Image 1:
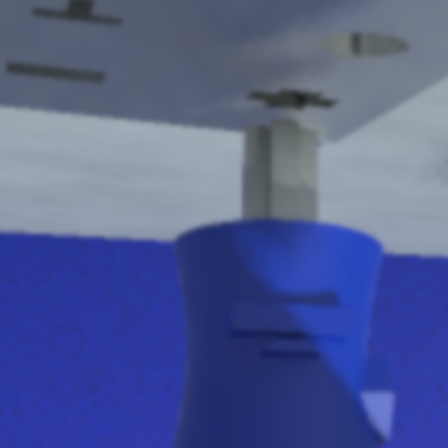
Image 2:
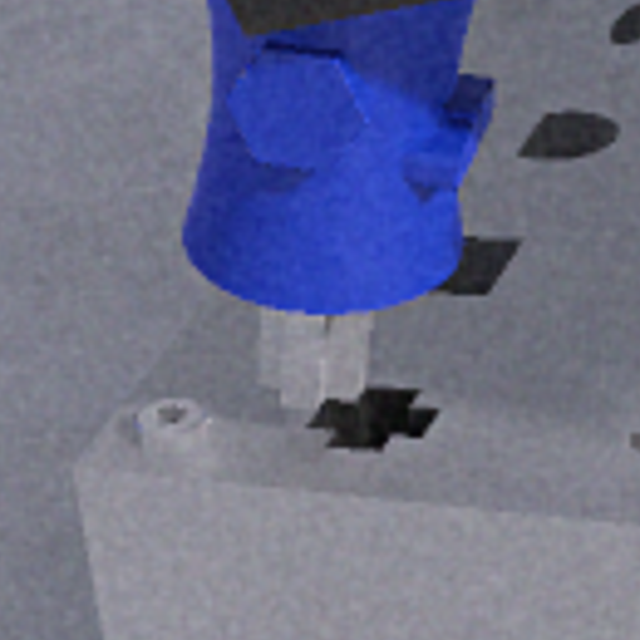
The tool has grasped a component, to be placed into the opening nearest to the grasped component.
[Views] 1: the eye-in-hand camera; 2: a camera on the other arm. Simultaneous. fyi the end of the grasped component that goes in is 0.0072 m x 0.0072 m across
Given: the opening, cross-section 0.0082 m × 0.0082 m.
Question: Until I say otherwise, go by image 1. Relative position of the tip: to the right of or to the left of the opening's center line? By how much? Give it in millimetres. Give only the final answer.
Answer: 0.9 mm left
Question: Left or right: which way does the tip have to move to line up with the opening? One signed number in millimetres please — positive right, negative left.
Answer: 0.9
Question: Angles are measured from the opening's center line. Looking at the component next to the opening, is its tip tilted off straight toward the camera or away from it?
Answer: Its tip is tilted off away from the camera.
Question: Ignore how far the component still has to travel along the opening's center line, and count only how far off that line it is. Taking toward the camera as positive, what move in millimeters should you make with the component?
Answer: 4.2 mm
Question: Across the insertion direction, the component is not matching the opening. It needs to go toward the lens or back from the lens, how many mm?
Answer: Toward the lens, 4.2 mm.
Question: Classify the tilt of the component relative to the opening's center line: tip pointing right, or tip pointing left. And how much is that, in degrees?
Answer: 2 degrees left
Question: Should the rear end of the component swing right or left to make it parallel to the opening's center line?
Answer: Left
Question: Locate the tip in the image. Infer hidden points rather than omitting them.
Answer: (280, 132)
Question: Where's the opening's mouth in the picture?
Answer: (292, 99)
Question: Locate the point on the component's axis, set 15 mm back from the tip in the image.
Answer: (278, 276)
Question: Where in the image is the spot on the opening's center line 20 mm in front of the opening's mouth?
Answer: (279, 305)
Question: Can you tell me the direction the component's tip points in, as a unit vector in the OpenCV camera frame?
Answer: [0.02, -0.95, 0.31]
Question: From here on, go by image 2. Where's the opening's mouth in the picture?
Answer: (373, 418)
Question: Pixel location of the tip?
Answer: (311, 384)
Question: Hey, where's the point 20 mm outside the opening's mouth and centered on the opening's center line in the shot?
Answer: (343, 160)
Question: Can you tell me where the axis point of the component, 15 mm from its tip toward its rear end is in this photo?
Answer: (325, 198)
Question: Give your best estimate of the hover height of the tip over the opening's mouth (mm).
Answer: 2.4
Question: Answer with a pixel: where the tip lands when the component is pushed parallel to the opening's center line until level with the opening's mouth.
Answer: (315, 413)
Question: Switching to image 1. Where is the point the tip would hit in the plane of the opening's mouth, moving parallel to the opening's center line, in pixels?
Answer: (282, 108)
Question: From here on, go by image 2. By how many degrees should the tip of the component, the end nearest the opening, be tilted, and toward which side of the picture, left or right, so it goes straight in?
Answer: 10° to the right
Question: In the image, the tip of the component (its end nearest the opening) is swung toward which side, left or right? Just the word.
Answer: left
